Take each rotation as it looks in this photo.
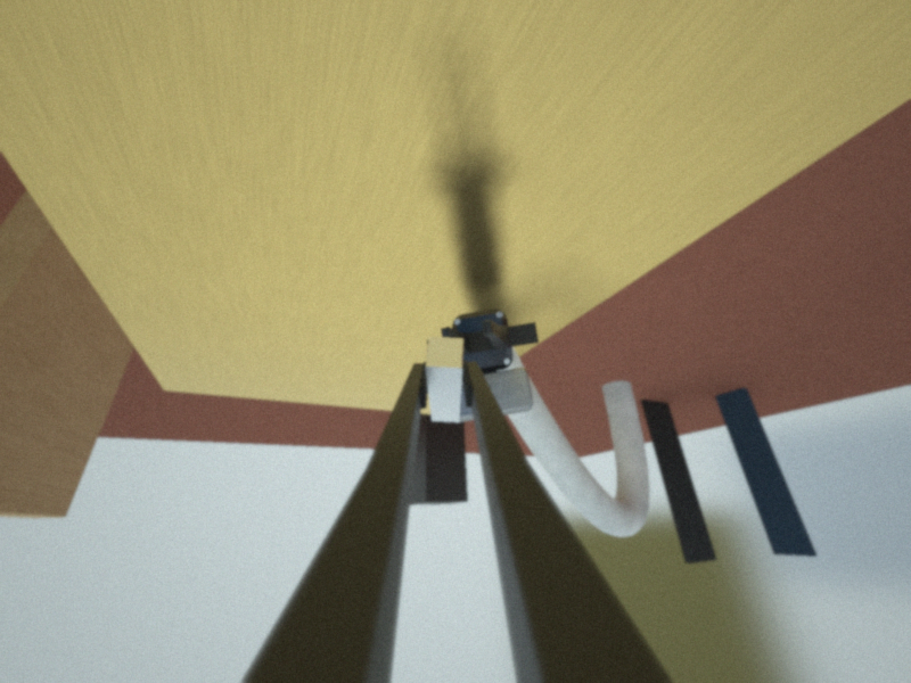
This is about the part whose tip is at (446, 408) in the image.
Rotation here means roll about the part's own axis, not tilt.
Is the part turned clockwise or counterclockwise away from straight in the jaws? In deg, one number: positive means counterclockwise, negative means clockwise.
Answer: -5
